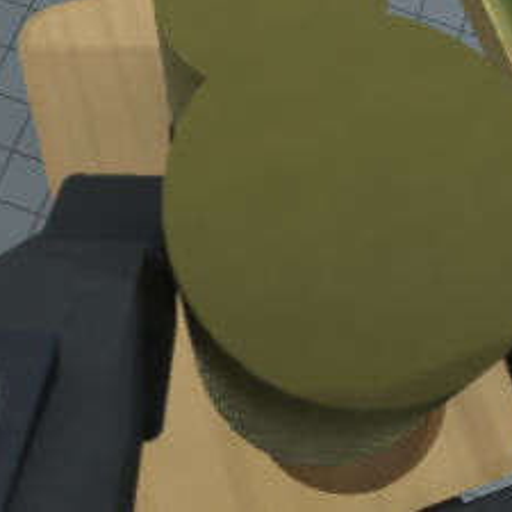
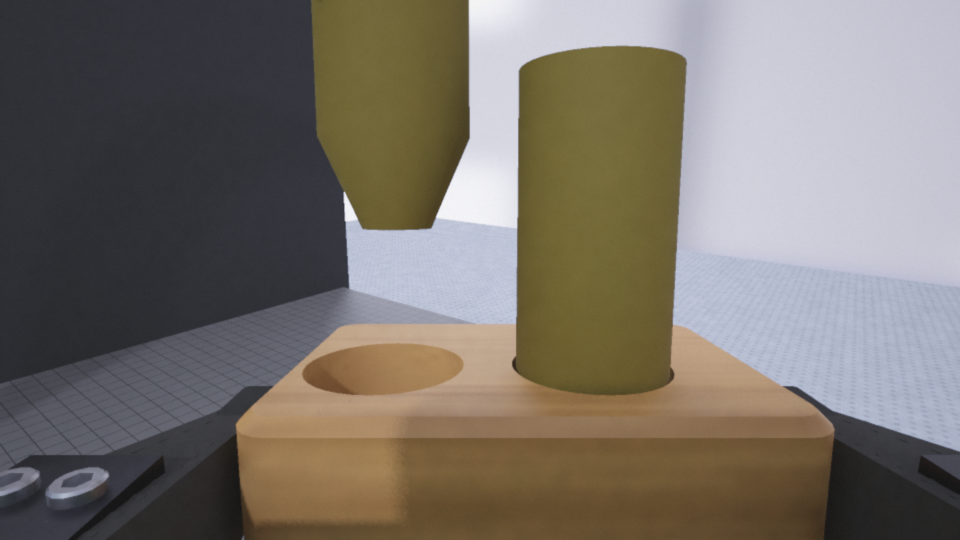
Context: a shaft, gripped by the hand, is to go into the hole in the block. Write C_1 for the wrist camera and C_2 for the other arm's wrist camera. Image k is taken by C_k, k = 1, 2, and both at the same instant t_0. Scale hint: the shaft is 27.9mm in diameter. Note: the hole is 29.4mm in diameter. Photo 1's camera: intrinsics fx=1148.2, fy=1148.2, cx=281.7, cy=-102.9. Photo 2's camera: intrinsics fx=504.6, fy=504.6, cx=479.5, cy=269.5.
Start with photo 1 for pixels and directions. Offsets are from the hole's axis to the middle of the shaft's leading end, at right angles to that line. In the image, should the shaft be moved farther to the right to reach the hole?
Yes
